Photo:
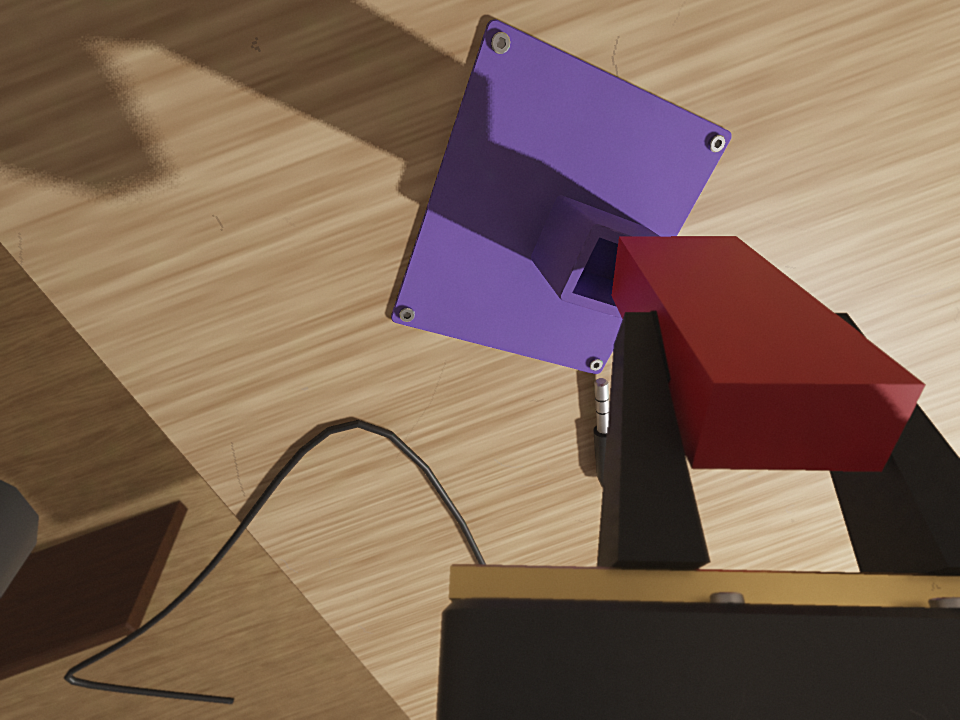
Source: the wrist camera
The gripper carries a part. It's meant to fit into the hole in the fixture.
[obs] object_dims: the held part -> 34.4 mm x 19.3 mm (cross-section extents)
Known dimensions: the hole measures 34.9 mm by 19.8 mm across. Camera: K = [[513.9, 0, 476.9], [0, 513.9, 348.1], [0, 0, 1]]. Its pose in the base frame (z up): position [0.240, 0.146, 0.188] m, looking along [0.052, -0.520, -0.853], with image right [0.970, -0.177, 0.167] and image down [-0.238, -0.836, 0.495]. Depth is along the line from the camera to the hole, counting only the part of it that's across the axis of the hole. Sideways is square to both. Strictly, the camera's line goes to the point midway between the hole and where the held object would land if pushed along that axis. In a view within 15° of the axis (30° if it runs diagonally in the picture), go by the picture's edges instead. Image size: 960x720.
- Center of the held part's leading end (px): x=671, y=266
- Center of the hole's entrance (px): x=630, y=280
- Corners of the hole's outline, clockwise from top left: x=599, y=237, x=687, y=268, x=657, y=319, x=572, y=292
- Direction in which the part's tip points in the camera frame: [0.03, -0.50, 0.86]
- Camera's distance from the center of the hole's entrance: 18.0 cm
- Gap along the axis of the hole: 11.7 mm
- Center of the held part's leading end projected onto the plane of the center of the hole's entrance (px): x=654, y=254
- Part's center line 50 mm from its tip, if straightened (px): x=781, y=347
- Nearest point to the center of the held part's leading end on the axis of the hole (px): x=645, y=294
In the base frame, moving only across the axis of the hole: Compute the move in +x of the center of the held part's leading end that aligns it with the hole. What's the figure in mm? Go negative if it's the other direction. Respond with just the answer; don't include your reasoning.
-8.4
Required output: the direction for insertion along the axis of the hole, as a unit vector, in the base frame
[0.00, 0.00, -1.00]
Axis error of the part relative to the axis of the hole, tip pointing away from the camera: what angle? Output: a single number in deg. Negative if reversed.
9
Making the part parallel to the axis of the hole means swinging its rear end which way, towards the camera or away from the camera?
Away
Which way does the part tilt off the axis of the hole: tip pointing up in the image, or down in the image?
Up
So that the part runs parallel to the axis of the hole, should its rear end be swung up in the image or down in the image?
Up
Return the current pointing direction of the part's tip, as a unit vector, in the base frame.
[0.20, -0.04, -0.98]
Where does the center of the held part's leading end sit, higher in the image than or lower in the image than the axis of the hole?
Higher
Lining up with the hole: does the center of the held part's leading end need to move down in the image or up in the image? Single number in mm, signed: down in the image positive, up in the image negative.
11.3
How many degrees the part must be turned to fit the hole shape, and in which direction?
22° clockwise
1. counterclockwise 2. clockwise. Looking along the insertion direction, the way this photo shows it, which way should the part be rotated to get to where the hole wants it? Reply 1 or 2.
2
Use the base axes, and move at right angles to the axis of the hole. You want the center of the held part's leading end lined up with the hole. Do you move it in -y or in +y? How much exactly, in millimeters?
-y, 7.5 mm
